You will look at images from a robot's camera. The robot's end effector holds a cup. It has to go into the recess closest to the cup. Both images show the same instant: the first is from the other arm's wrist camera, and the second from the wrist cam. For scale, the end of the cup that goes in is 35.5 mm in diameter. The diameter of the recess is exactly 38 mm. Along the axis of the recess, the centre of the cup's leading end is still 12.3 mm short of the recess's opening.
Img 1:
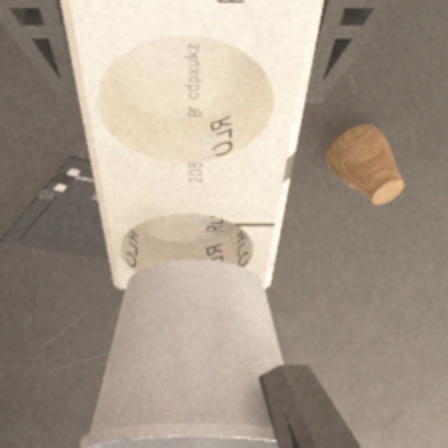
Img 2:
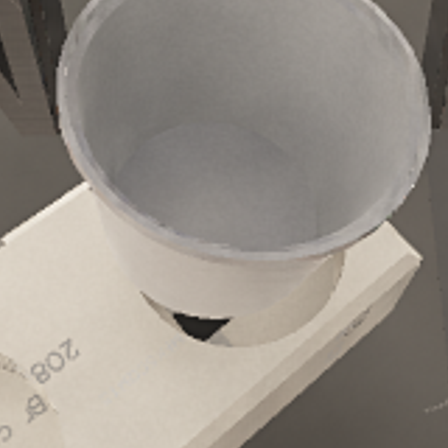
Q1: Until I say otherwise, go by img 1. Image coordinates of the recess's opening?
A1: (187, 252)
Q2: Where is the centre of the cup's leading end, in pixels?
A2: (195, 287)
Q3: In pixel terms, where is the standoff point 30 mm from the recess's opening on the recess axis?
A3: (186, 365)
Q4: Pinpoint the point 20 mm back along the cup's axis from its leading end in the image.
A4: (195, 372)
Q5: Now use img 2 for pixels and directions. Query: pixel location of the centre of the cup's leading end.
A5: (214, 212)
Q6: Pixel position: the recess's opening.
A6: (237, 237)
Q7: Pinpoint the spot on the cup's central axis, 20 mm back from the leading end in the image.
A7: (232, 148)
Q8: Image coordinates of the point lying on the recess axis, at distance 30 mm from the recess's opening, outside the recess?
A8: (248, 160)
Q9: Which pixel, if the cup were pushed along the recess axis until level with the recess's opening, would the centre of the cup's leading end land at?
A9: (212, 241)
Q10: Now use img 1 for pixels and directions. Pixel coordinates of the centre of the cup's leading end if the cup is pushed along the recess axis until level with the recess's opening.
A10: (194, 244)
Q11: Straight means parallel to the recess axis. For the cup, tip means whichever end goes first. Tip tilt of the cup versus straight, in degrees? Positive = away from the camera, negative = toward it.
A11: -7°
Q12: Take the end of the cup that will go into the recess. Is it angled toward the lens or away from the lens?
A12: Toward the lens
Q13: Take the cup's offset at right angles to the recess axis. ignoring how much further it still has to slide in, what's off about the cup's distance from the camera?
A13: it's too close
